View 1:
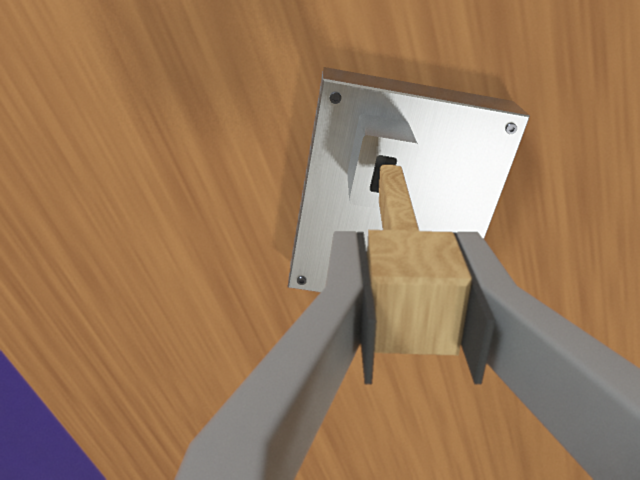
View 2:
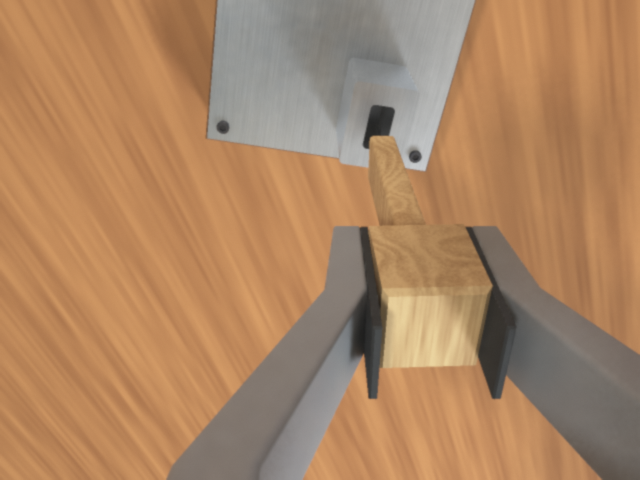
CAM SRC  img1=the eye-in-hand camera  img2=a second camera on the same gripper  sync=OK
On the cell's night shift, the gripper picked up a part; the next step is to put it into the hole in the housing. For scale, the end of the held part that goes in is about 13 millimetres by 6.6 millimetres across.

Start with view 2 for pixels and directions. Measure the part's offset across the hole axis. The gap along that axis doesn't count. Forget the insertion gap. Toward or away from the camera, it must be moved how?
Toward the camera

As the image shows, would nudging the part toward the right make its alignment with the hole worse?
No

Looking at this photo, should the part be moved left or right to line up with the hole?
It should be moved right.

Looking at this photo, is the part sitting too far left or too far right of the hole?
It's sitting too far left.

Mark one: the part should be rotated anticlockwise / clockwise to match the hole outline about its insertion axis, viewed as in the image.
clockwise

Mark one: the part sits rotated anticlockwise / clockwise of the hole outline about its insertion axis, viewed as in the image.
anticlockwise

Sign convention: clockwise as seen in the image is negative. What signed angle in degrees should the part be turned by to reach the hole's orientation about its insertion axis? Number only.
-10

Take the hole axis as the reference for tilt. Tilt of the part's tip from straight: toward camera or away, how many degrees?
Toward, 2°
